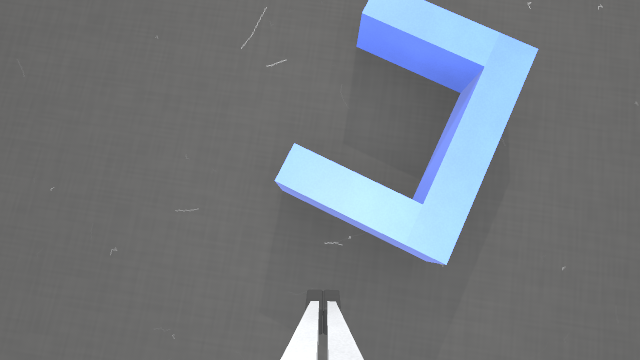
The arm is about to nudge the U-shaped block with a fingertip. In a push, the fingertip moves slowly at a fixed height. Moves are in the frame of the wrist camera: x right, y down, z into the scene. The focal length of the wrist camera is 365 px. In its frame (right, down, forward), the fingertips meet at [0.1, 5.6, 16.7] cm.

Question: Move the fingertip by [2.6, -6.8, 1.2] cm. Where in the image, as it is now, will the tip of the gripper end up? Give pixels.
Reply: [376, 154]

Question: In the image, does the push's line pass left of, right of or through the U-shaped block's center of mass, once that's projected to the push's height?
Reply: Left of it

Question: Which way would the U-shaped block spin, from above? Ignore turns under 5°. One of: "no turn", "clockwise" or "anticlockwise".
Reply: clockwise
